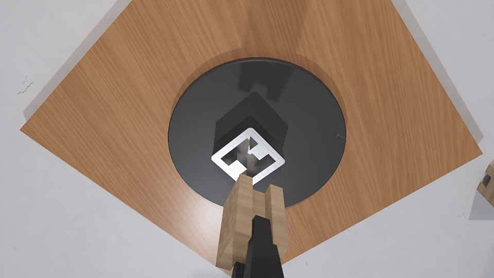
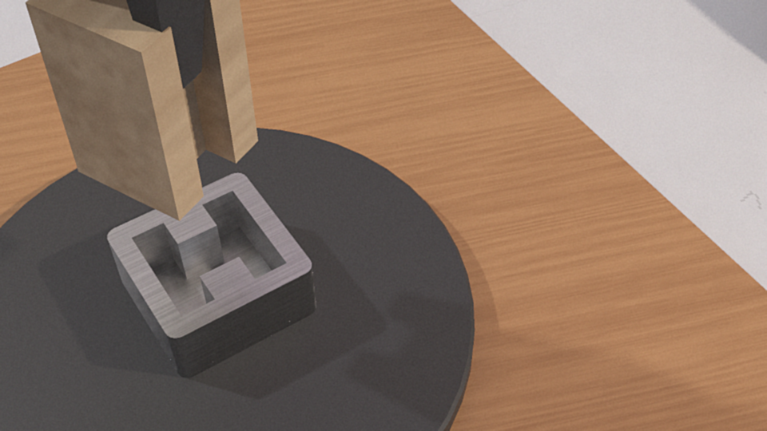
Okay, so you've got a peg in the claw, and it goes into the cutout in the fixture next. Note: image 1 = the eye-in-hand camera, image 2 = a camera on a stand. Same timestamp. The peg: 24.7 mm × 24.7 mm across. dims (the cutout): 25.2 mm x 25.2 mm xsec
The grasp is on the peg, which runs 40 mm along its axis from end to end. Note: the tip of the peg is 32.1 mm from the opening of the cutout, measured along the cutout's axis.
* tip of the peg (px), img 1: [252, 197]
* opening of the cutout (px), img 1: [248, 159]
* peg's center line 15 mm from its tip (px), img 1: [252, 216]
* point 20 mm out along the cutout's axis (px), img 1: [248, 179]
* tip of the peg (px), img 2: [169, 155]
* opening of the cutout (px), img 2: [208, 250]
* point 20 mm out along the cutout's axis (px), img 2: [194, 189]
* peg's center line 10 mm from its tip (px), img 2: [161, 118]
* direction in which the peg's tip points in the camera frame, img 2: [0.00, 0.66, 0.75]
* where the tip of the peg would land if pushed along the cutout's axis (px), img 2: [194, 256]
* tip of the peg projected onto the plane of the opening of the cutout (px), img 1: [251, 163]
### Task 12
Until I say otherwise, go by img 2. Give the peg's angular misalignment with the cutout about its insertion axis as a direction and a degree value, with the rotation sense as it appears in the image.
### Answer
anticlockwise 26 deg
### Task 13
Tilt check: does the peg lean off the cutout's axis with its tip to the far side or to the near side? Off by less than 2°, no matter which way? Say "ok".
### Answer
ok
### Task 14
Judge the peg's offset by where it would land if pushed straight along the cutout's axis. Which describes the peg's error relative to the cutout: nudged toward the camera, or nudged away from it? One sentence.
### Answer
It's nudged toward the camera.
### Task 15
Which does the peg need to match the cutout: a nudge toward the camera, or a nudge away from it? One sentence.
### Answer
It needs a nudge away from the camera.
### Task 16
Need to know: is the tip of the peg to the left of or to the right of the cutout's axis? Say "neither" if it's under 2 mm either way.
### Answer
left
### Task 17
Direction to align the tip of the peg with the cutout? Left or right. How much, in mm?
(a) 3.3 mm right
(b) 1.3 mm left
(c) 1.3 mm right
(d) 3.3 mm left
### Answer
a
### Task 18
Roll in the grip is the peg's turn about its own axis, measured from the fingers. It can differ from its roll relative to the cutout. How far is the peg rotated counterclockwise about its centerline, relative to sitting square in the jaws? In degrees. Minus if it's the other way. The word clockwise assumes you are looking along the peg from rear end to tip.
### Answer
0
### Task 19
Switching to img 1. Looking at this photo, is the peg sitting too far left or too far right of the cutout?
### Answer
It's sitting too far right.
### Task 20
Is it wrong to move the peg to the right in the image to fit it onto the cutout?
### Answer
Yes
